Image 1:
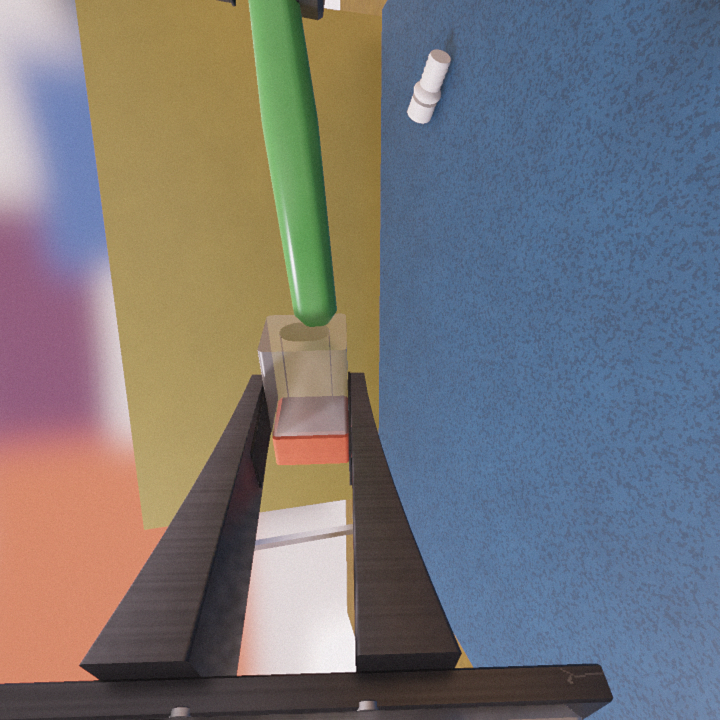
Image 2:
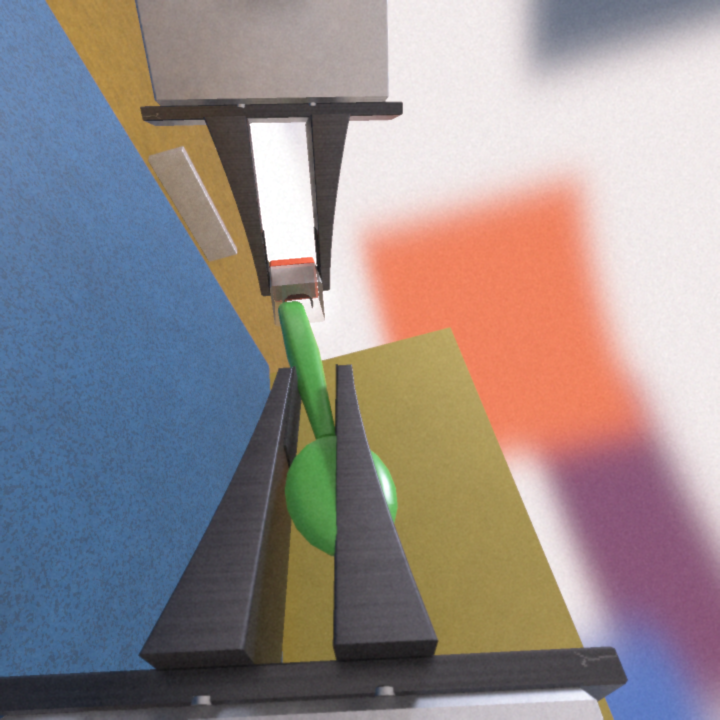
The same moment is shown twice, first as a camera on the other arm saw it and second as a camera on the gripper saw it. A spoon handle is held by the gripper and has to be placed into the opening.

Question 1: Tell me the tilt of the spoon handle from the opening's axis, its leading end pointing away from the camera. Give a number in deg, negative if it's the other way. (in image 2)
1
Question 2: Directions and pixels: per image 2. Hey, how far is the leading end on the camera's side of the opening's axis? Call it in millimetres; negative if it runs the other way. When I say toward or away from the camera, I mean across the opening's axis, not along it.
0.5
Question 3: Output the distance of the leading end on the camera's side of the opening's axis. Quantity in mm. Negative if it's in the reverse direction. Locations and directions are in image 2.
0.5
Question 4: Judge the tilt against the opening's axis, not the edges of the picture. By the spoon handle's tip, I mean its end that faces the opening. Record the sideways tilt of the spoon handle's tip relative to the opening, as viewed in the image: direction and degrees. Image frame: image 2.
Left, 3°
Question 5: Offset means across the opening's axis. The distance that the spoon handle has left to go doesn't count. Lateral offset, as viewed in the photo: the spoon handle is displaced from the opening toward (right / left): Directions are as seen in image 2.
Left
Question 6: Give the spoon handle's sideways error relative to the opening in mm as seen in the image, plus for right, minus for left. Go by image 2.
-4.3 mm
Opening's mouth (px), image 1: (304, 331)
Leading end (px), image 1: (316, 322)
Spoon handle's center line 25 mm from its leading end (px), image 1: (307, 247)
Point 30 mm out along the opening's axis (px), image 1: (296, 242)
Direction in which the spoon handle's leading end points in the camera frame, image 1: [0.06, 0.81, 0.59]
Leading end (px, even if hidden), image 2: (290, 307)
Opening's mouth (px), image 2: (298, 304)
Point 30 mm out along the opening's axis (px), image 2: (302, 327)
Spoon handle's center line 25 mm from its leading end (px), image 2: (295, 325)
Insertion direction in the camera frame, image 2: [-0.18, -0.47, 0.86]
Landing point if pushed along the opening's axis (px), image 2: (290, 304)
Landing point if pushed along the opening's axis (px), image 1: (317, 331)
